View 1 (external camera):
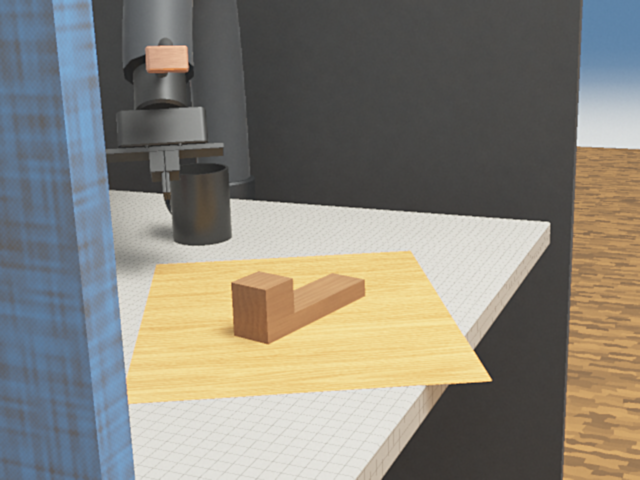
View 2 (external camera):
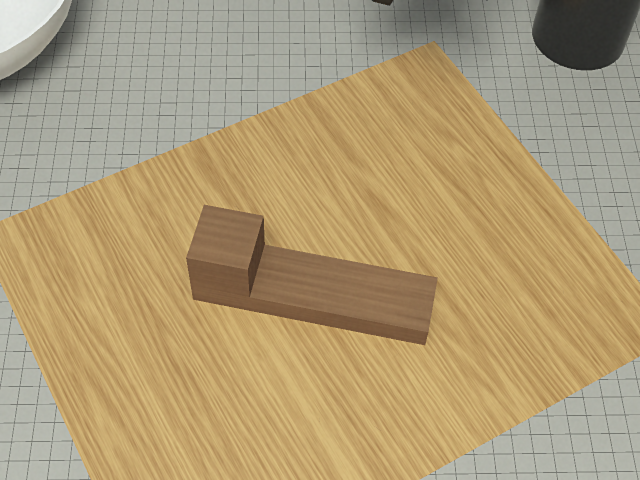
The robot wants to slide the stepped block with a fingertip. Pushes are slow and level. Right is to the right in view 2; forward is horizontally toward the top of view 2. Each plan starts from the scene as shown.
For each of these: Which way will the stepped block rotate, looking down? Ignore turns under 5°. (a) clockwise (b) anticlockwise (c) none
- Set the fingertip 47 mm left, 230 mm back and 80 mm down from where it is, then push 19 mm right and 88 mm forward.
b
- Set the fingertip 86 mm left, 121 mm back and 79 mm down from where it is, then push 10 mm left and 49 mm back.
b
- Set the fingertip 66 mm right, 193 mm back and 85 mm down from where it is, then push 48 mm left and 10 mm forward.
c
